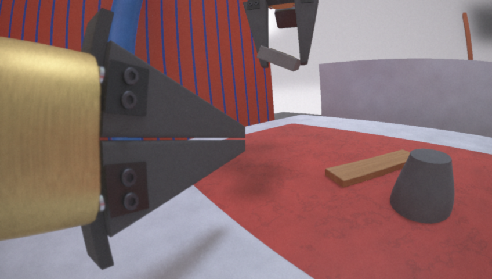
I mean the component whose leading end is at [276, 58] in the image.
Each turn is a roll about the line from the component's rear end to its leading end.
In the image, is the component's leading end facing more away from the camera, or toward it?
toward
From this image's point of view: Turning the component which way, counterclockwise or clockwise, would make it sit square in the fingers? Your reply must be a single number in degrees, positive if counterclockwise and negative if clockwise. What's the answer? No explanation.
26
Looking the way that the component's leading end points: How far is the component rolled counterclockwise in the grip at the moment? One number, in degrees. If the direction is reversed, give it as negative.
26
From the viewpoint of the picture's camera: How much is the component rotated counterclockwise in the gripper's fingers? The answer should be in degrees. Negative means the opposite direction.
-26
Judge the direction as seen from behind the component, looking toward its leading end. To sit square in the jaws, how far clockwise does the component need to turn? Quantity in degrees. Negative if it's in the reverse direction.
26
